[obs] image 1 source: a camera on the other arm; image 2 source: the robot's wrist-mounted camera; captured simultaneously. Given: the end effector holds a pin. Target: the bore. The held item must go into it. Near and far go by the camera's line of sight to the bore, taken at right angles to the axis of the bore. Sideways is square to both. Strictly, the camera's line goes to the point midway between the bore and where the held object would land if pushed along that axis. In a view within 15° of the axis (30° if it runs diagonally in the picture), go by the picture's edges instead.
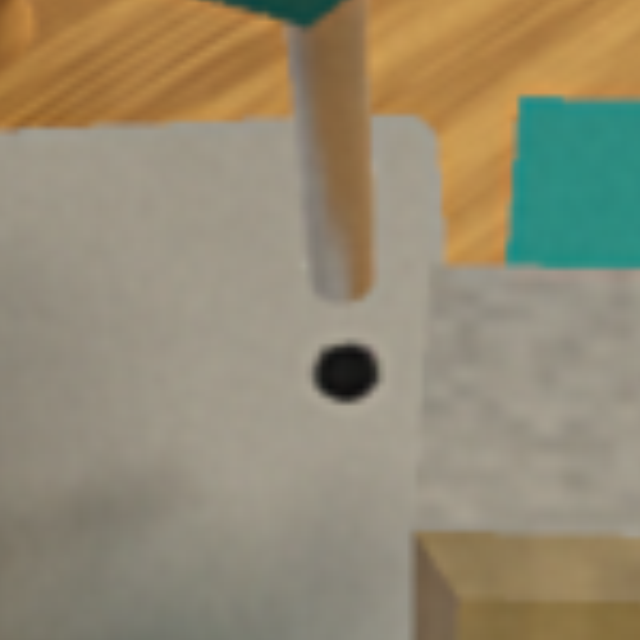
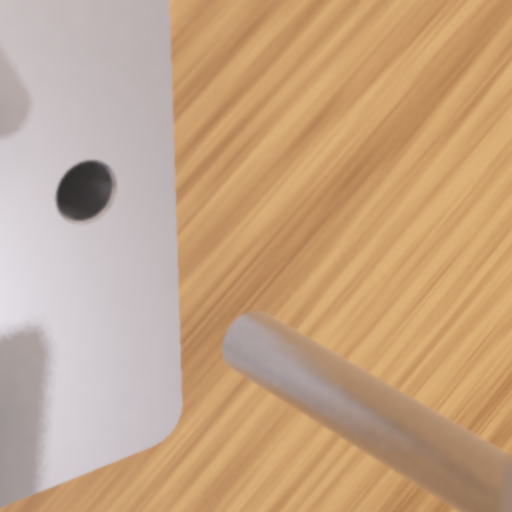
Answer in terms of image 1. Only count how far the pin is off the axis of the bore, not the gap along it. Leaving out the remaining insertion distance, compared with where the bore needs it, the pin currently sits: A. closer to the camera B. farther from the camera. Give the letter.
A
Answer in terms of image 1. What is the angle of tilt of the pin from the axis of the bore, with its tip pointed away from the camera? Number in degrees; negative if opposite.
-3
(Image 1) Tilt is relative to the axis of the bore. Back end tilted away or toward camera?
away
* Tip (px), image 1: [341, 274]
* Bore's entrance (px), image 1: [346, 370]
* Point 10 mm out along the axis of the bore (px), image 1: [343, 326]
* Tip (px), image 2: [249, 341]
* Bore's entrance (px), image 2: [86, 192]
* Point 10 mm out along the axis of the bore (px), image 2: [137, 225]
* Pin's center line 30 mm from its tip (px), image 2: [447, 460]
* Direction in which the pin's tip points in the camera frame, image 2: [-0.71, -0.38, 0.59]
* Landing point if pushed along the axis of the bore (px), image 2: [90, 234]
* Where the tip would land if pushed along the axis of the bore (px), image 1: [349, 413]
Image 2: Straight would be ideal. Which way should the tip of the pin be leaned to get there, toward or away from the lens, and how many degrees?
Toward the lens, 2°
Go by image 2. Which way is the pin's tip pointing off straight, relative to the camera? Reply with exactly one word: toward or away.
away
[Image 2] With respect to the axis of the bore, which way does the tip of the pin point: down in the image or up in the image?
Down
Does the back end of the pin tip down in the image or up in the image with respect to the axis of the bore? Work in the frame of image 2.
Up
